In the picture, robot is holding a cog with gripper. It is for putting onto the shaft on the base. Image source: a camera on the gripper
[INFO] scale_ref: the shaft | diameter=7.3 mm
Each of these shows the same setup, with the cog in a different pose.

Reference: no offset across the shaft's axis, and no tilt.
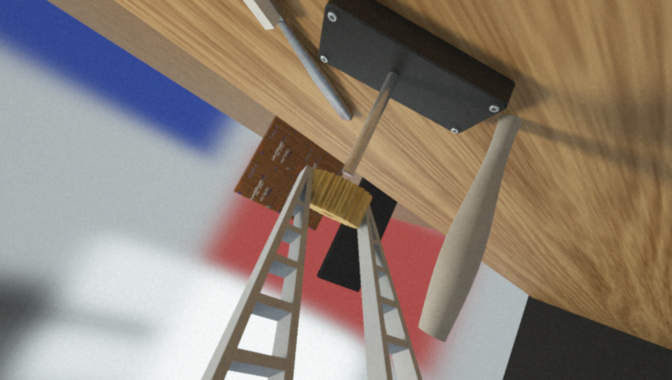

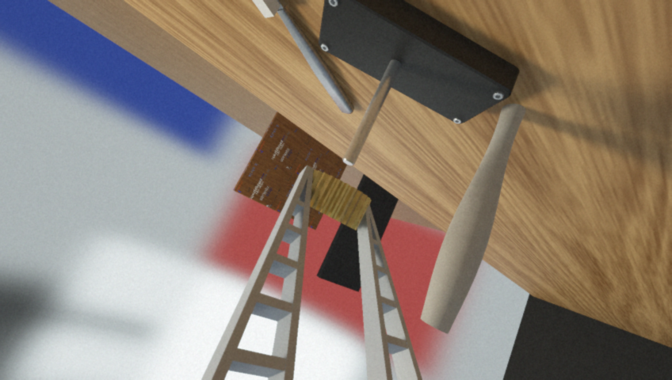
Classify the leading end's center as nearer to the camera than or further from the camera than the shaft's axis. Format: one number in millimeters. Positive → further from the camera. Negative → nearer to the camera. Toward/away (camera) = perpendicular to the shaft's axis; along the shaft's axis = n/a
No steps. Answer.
3.5

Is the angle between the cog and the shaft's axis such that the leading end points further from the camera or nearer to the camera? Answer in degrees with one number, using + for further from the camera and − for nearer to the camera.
-5

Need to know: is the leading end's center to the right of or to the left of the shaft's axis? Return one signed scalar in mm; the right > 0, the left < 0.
2.3

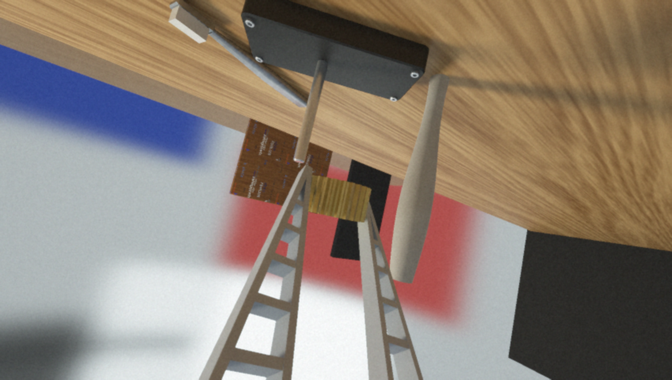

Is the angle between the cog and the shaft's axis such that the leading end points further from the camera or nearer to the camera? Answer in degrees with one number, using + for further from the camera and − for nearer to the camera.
-2

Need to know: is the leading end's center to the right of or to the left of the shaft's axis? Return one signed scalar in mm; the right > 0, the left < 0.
25.9

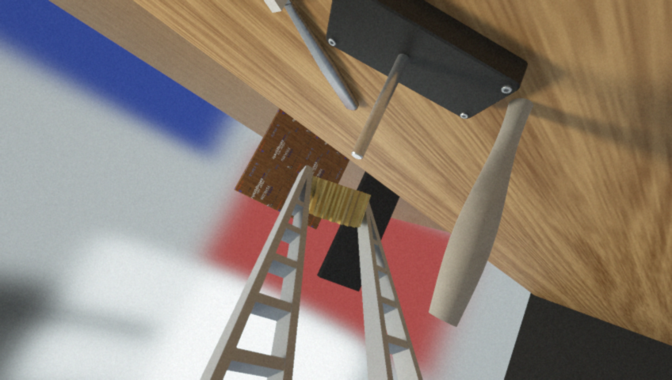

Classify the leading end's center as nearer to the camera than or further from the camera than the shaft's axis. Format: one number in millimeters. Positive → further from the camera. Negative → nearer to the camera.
3.5

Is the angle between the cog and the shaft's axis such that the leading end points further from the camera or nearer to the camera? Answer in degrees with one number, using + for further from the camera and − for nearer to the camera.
-12

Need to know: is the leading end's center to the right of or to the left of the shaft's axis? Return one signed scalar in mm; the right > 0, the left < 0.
-1.9

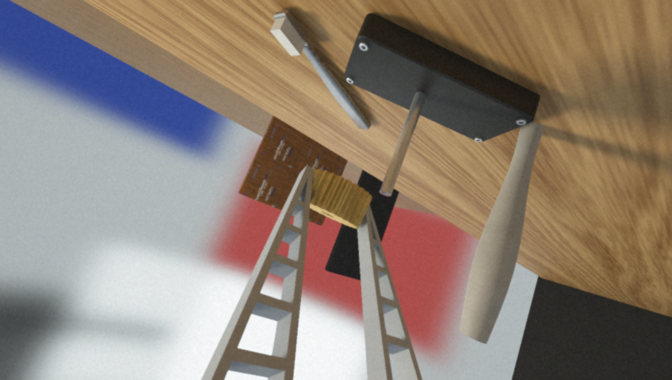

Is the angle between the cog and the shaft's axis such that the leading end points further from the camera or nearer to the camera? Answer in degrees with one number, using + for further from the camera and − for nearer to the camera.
2

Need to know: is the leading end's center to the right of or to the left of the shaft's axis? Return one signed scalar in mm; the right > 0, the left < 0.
-25.0

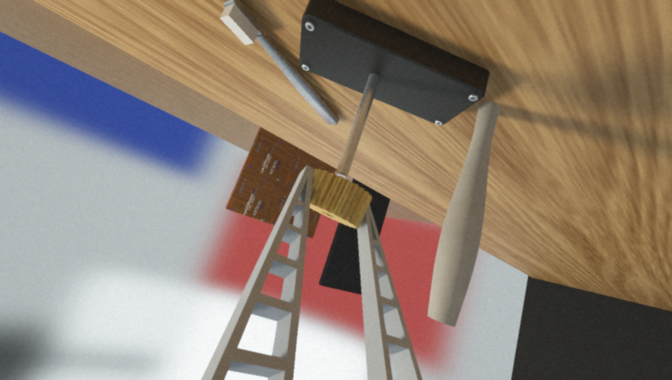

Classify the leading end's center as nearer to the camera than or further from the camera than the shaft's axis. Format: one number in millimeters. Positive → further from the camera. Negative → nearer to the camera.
-4.0

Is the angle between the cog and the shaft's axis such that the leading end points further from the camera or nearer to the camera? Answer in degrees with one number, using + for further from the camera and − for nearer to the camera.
-2

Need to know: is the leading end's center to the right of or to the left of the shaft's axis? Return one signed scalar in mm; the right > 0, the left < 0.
2.0

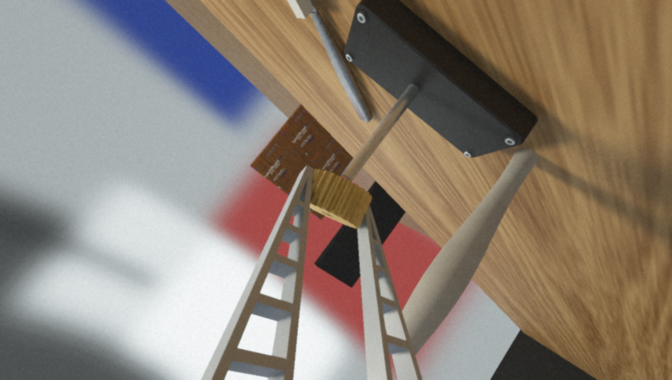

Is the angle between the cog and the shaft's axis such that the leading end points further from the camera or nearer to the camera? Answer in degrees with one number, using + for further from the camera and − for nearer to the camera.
3

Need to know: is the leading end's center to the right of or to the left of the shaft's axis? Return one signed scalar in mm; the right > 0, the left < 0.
0.4

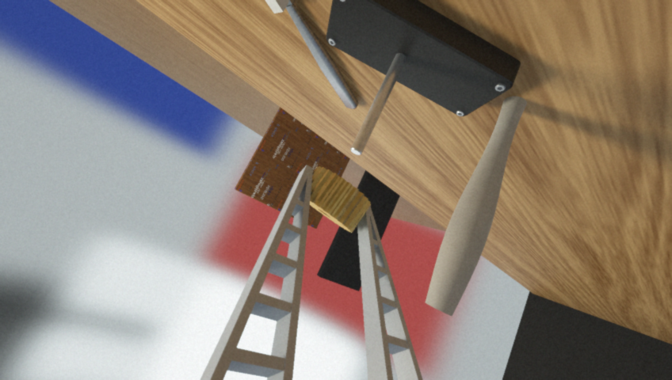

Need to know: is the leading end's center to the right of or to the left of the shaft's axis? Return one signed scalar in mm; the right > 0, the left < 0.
2.1
